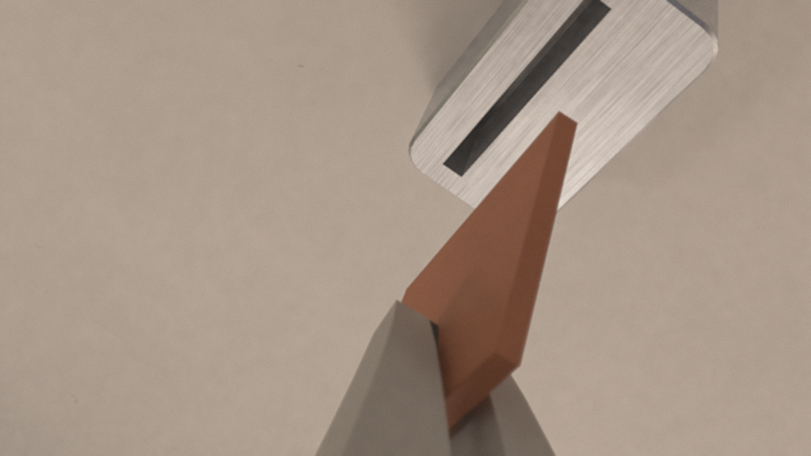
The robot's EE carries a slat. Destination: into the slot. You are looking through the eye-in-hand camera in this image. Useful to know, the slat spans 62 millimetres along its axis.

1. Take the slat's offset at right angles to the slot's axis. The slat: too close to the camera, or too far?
Too close

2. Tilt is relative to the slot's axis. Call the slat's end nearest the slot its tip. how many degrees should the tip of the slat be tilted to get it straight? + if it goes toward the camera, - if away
-2.5°

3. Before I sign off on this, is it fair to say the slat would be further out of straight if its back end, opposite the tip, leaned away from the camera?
Yes

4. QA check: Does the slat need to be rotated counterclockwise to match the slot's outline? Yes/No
No

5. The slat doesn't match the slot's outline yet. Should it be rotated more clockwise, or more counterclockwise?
It should be rotated more clockwise.
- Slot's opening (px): (520, 92)
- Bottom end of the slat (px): (483, 214)
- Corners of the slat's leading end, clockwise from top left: (559, 110), (578, 122), (422, 297), (406, 288)
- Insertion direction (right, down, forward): [0.25, -0.60, 0.76]
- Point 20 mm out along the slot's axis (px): (506, 133)
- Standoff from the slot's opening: 54.7 mm
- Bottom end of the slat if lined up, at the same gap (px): (478, 219)
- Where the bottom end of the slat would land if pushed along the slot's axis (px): (524, 87)
